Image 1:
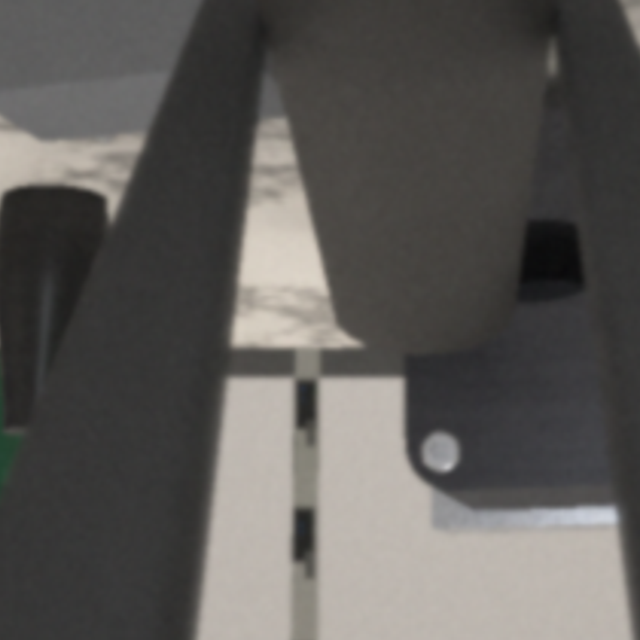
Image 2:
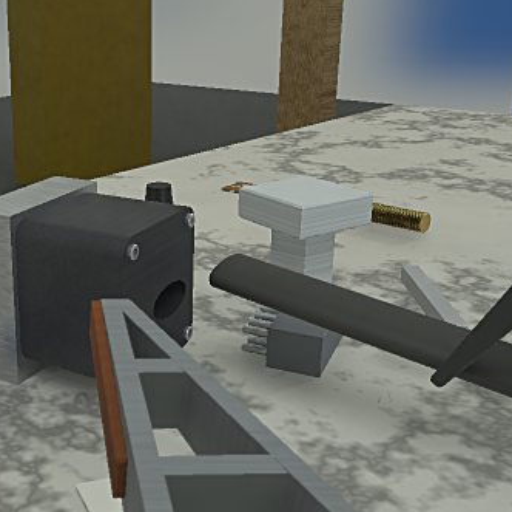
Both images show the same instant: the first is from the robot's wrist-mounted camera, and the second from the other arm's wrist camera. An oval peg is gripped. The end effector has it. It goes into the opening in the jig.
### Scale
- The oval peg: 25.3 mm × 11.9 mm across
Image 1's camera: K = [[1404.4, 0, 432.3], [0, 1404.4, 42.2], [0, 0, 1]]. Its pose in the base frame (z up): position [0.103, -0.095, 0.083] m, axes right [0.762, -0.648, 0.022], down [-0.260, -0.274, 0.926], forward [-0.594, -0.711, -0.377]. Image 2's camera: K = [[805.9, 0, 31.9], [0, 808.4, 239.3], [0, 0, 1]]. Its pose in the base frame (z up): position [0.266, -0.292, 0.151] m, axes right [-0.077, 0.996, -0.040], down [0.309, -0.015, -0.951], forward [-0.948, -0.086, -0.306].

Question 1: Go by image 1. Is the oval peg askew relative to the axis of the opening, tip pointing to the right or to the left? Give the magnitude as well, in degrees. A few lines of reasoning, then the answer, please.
Tip at [424, 314]
50 mm back along its center line: [417, 179]
If it were straight, that would be at [358, 226]
The difference has a component of 57.7 px to the right
At about 9.05 px/mm, that's 57.7 / 9.05 = 6.4 mm
Its back end leans asin(6.4 / 50) = 7° that way, so its tip points to the left
Final answer: 7° left
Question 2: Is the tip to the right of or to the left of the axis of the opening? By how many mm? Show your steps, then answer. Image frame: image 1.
Tip at [424, 314], opening at [528, 260]
Gap along the axis ≈ 15.9 mm
Pushed straight in, it lands at [439, 335]
Its miss has a component of 90.1 px to the left
Scale that way ≈ 6.53 px/mm
Offset = 90.1 / 6.53 = 13.8 mm
Final answer: 13.8 mm left
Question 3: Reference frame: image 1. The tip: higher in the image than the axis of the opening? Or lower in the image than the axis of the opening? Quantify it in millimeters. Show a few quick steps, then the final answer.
Tip at [424, 314], opening at [528, 260]
Gap along the axis ≈ 15.9 mm
Pushed straight in, it lands at [439, 335]
Its miss has a component of 72.0 px toward the bottom of the picture
Scale that way ≈ 6.53 px/mm
Offset = 72.0 / 6.53 = 11.0 mm
Final answer: 11.0 mm lower
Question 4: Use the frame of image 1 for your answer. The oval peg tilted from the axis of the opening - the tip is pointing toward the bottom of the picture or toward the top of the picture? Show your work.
Tip at [424, 314]
50 mm back along its center line: [417, 179]
If it were straight, that would be at [358, 226]
The difference has a component of 45.7 px toward the top of the picture
At about 8.9 px/mm, that's 45.7 / 8.9 = 5.1 mm
Its back end leans asin(5.1 / 50) = 6° that way, so its tip points toward the bottom of the picture
Final answer: down
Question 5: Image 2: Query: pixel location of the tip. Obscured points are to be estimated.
[225, 269]
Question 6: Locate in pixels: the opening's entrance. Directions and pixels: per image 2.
[170, 299]
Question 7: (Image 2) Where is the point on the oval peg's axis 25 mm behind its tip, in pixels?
[286, 290]
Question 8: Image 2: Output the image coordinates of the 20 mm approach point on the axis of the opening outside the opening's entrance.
[219, 310]
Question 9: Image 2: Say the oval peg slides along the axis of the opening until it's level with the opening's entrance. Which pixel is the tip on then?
[187, 262]
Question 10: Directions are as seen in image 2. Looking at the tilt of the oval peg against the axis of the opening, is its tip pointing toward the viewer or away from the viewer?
away
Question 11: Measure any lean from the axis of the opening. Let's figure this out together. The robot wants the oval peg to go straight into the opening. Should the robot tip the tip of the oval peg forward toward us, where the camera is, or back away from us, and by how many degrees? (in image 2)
Forward toward us, 5 degrees.
